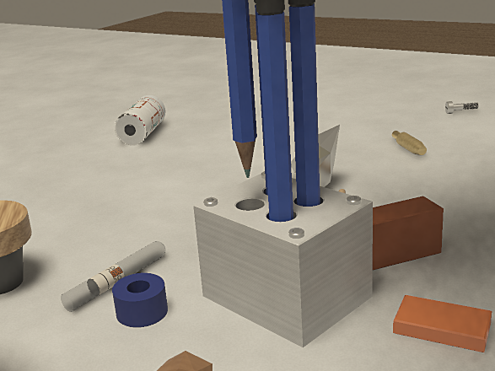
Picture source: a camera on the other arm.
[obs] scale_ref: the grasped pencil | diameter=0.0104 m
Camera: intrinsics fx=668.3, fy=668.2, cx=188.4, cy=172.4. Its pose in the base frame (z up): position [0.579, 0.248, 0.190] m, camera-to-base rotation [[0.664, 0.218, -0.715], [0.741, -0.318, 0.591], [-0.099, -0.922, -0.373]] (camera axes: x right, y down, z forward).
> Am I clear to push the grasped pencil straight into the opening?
Yes. It's lined up and straight, so guide it straight in.

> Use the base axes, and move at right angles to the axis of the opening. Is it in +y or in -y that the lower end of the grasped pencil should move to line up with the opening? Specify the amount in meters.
0.000 m

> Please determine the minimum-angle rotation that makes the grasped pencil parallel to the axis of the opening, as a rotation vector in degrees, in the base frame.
[0, 0, 0]

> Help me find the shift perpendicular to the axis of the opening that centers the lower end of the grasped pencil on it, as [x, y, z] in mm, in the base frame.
[-0.3, 0.4, 0.0]

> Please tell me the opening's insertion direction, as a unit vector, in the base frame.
[0.00, 0.00, -1.00]
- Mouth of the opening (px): x=250, y=203
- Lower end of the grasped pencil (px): x=247, y=177
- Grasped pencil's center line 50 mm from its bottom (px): x=239, y=61
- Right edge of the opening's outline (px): x=264, y=202
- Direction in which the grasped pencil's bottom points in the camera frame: [0.10, 0.92, 0.37]
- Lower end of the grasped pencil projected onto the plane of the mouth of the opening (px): x=249, y=204
